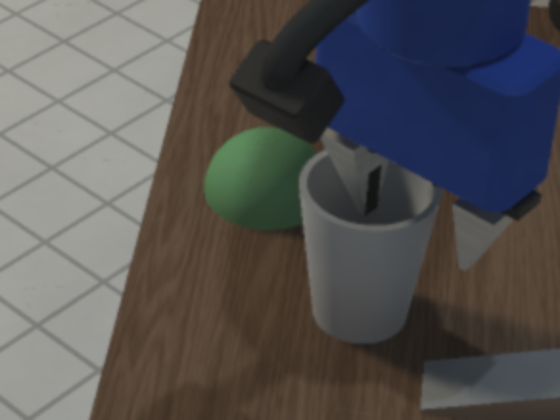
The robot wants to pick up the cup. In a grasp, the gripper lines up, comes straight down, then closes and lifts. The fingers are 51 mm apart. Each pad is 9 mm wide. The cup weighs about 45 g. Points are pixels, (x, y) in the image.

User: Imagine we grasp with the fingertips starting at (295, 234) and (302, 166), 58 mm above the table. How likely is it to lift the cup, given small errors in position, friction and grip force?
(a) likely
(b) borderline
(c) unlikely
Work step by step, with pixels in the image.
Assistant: Way in: a finger hits the cup at (306, 201).
Answer: c
